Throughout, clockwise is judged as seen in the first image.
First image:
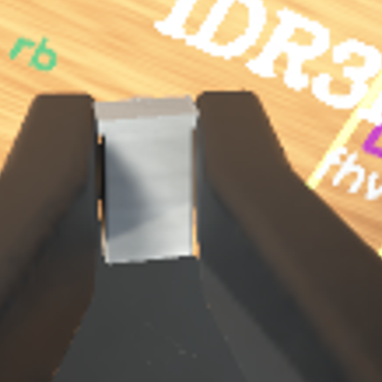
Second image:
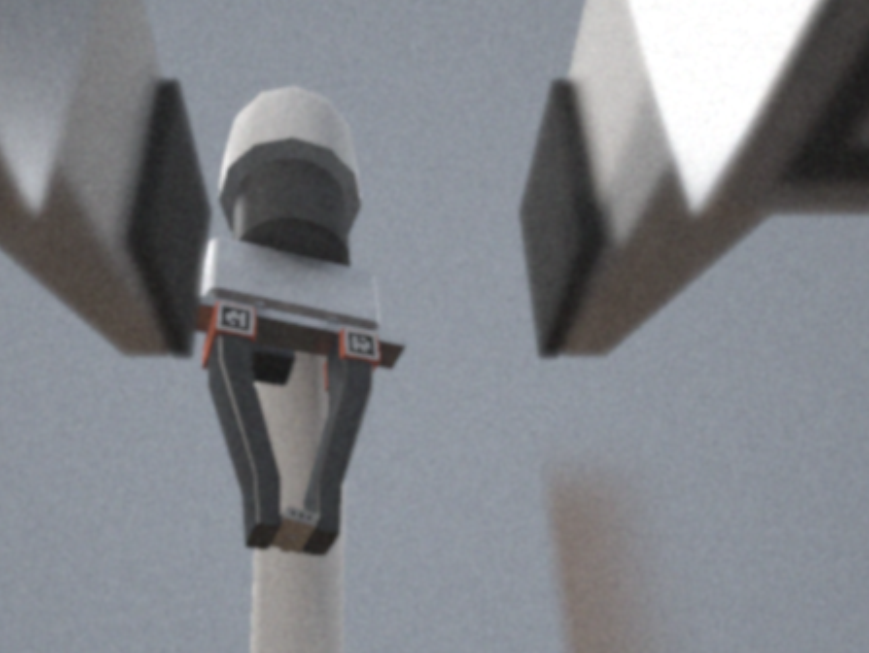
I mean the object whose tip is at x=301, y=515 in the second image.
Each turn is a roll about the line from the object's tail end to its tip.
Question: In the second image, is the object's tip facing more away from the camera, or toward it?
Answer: toward

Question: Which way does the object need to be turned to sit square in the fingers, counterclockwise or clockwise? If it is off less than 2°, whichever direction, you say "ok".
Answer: clockwise

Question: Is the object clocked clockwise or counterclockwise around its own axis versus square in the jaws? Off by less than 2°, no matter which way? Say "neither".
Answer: counterclockwise
